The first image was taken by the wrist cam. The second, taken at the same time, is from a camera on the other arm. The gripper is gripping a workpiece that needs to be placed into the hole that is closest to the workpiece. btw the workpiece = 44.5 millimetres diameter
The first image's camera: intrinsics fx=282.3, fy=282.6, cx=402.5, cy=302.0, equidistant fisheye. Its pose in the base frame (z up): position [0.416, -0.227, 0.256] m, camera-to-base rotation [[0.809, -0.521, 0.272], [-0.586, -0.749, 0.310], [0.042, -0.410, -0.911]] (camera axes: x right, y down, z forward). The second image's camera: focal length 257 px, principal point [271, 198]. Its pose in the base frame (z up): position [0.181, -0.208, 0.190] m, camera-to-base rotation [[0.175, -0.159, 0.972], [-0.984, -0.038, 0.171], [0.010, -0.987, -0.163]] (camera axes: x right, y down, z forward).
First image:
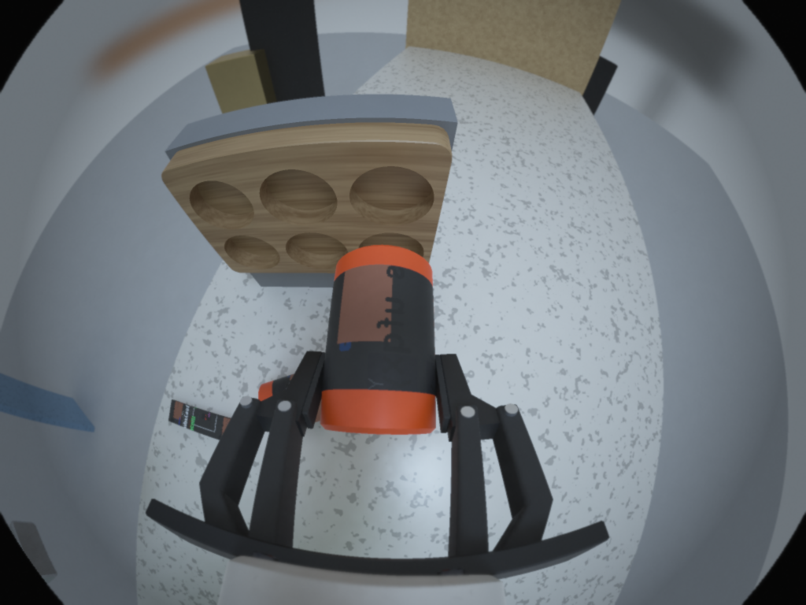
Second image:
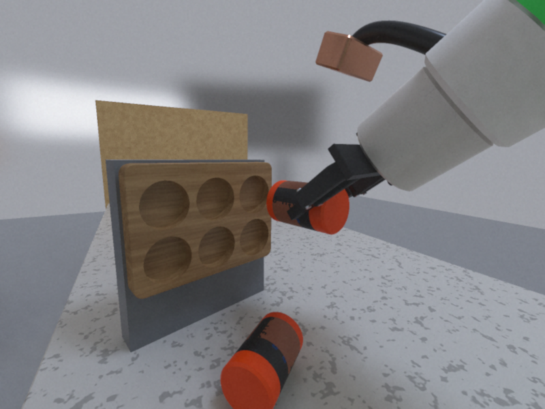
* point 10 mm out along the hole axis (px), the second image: [260, 195]

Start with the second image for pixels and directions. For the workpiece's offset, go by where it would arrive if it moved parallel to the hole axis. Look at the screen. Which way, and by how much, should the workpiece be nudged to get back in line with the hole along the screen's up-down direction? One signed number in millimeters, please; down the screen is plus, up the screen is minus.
-1.7 mm

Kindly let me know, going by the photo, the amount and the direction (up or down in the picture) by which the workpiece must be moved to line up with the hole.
Up, 1.7 mm
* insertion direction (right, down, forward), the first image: [0.01, -0.91, 0.41]
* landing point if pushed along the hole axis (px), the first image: [387, 200]

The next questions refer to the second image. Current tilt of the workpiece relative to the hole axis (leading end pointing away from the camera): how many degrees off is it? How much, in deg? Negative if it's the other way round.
0

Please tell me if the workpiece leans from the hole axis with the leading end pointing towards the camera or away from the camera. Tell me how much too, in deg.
0°
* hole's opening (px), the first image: [391, 198]
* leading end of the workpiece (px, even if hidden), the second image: [280, 200]
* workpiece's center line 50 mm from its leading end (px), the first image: [379, 379]

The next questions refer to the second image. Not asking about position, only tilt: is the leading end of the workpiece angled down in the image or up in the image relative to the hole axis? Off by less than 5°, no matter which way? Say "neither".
neither
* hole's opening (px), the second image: [254, 194]
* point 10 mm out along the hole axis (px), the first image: [391, 212]
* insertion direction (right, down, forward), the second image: [-0.69, -0.12, 0.71]
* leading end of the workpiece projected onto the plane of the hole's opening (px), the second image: [253, 195]
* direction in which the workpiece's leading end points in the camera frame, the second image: [-0.68, -0.12, 0.72]

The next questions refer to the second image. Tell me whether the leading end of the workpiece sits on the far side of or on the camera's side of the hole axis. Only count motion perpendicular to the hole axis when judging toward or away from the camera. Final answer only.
camera's side

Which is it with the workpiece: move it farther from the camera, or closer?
Move it farther from the camera, 1.8 mm.
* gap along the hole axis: 45.6 mm
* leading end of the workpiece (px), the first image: [384, 270]
